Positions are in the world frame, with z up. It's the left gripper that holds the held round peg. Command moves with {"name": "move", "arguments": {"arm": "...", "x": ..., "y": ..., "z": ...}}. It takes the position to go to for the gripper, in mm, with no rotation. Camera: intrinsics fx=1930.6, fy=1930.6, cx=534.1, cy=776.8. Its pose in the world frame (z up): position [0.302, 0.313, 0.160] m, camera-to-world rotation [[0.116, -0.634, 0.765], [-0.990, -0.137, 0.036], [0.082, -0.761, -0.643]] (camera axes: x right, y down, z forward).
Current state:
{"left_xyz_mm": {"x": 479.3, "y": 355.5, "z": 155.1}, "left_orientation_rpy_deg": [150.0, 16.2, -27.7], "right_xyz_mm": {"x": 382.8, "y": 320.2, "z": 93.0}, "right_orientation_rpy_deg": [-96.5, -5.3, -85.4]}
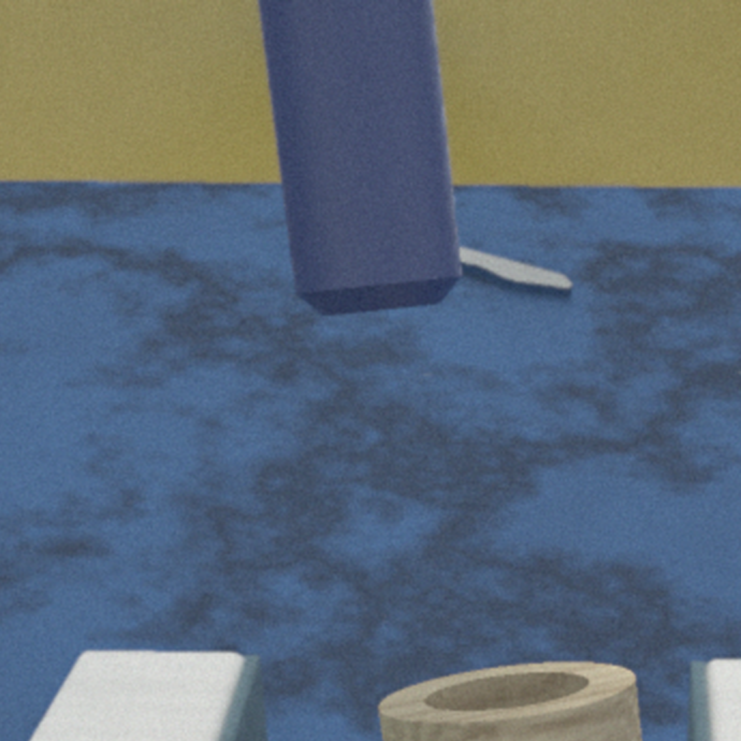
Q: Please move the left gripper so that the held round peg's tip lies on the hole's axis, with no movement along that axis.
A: {"name": "move", "arguments": {"arm": "left", "x": 476.8, "y": 348.8, "z": 158.1}}
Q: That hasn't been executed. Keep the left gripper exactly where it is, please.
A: {"name": "move", "arguments": {"arm": "left", "x": 479.3, "y": 355.5, "z": 155.1}}
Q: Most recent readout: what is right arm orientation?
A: [-96.5, -5.3, -85.4]
